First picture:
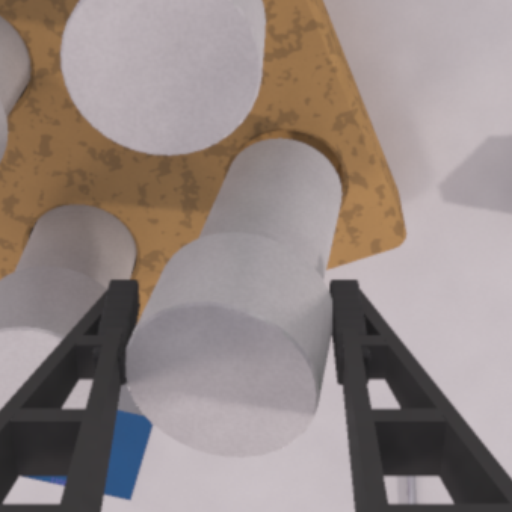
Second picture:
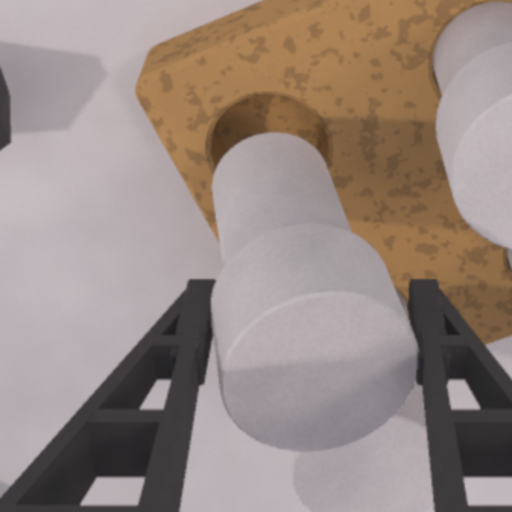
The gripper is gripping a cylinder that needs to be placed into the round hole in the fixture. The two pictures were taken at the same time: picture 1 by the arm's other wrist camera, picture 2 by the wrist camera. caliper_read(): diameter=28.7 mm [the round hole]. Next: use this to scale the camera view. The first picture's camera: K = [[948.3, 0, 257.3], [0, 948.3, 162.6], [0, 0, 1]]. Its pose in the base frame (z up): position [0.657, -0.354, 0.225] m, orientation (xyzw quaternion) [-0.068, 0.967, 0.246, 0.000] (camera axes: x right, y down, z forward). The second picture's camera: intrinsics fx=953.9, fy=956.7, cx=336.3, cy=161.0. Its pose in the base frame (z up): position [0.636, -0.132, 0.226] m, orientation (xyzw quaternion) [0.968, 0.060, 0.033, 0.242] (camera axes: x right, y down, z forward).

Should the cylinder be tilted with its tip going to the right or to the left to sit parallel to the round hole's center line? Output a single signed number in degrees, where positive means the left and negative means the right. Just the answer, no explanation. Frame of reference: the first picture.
9
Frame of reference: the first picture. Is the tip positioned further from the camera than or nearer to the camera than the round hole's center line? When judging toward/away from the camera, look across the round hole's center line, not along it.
Nearer
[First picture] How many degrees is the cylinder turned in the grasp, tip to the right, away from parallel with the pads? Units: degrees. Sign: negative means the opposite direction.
11
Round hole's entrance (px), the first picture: (286, 184)
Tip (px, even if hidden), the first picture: (284, 186)
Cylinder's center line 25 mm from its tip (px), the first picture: (266, 243)
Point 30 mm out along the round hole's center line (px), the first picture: (285, 251)
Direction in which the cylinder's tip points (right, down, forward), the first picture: [0.19, -0.47, 0.86]
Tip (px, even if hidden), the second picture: (270, 181)
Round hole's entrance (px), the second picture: (269, 150)
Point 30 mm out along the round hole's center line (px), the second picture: (265, 215)
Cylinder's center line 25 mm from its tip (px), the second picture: (284, 237)
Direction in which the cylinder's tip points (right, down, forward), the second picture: [-0.19, -0.46, 0.87]
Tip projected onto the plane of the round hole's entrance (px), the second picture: (271, 165)
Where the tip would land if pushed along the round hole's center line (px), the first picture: (285, 169)
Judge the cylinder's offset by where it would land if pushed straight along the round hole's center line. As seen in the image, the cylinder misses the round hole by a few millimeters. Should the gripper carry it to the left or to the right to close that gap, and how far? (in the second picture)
To the left, 0.6 mm
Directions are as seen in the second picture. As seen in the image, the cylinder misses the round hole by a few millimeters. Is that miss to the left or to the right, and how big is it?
To the right, 0.6 mm
